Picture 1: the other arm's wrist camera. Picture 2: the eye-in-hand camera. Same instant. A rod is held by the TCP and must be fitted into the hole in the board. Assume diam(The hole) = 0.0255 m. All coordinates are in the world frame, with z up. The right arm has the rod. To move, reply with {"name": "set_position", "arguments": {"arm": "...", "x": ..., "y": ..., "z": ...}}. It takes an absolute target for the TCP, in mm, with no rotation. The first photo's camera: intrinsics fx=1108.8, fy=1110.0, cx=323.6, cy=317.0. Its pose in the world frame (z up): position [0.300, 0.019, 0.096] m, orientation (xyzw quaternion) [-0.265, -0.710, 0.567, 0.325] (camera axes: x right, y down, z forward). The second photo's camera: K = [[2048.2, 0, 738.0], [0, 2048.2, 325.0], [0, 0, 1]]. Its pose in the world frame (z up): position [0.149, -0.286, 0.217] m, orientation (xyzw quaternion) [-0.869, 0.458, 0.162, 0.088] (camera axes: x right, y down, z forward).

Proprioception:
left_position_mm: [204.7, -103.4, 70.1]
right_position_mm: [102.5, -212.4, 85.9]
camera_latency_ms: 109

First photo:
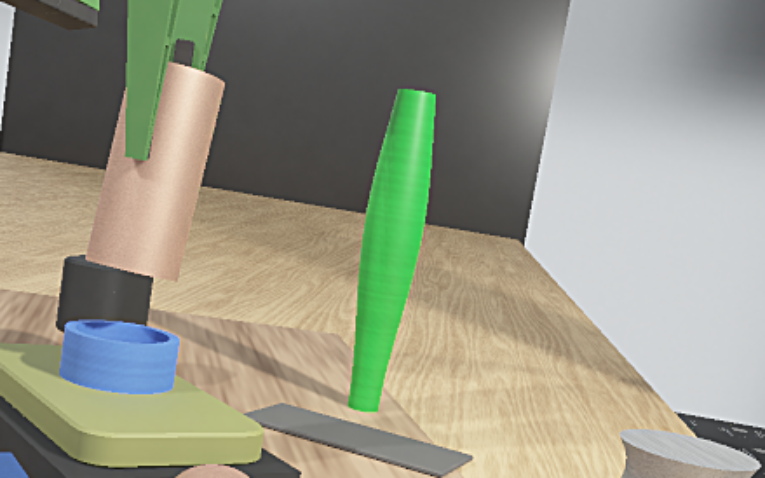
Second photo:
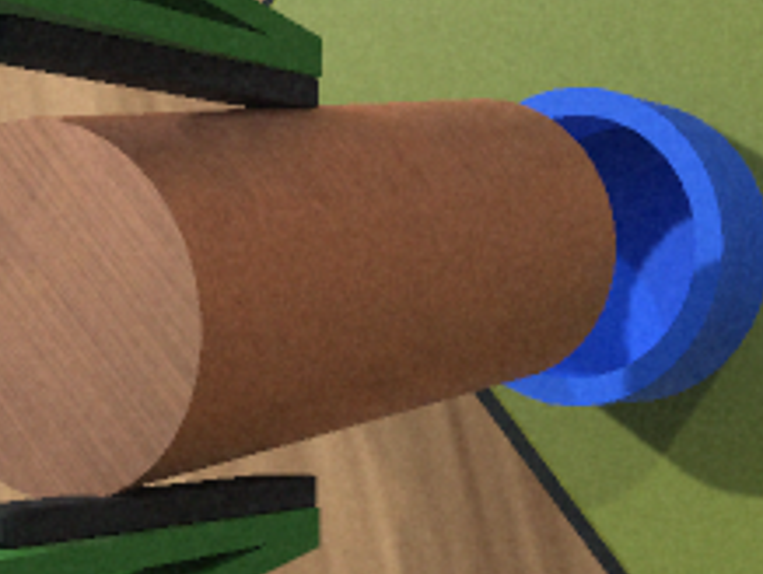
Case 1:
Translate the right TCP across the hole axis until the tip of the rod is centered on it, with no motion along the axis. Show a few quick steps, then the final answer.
Now at [102.5, -212.4, 85.9]
Move by [0.1, 0.1, 0.0]
x: 102.5 + 0.1 = 102.6
y: -212.4 + 0.1 = -212.3
z: 85.9 + 0.0 = 85.9
So: {"name": "set_position", "arguments": {"arm": "right", "x": 102.6, "y": -212.3, "z": 85.9}}
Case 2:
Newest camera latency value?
109 ms
